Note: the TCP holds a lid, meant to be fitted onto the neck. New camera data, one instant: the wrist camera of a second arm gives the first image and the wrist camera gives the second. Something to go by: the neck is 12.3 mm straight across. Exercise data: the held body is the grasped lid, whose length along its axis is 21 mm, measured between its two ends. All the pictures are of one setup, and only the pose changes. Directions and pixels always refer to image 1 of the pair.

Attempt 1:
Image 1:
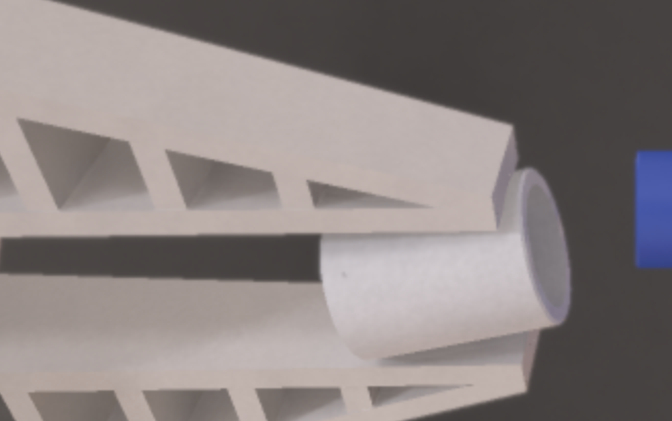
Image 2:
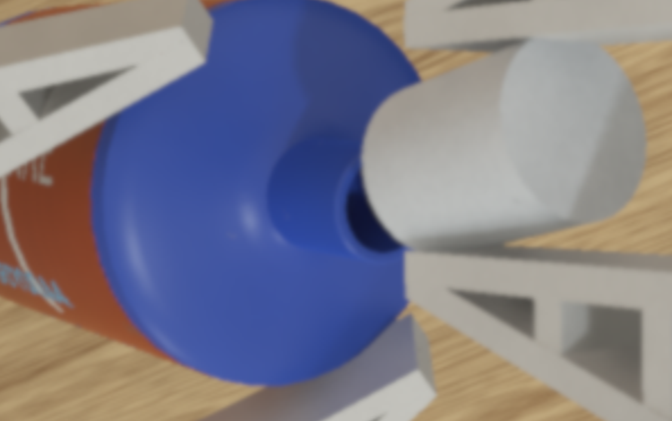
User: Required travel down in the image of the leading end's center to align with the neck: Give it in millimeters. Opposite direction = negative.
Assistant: -3.9
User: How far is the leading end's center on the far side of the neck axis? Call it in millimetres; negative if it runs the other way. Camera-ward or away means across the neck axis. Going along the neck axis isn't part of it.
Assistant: 1.7
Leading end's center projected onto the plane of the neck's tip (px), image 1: [637, 245]

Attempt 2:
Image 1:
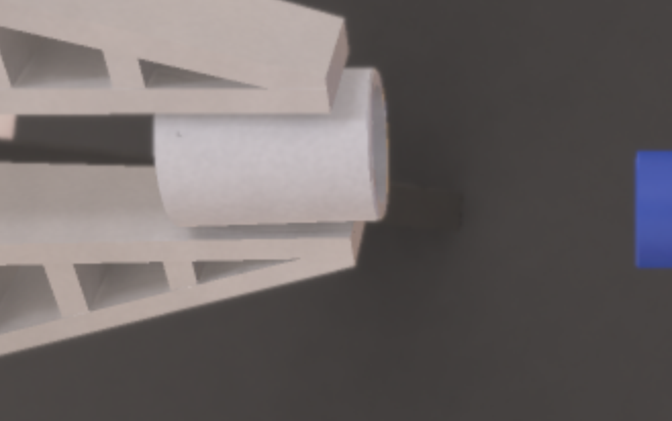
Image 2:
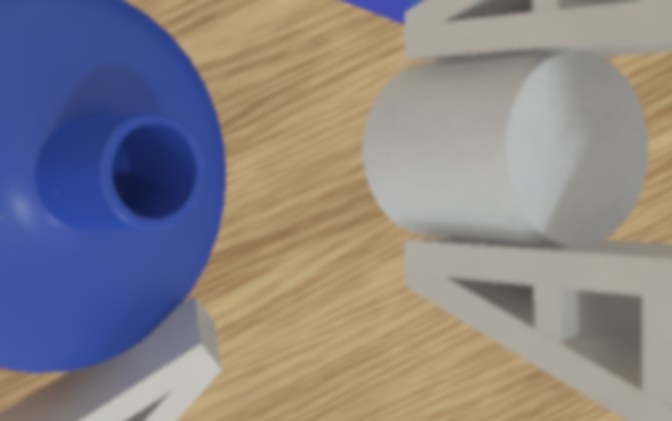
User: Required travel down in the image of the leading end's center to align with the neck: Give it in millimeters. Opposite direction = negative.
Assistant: 6.8
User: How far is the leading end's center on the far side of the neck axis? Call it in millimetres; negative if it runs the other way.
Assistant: 10.9
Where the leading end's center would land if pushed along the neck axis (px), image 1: [638, 146]
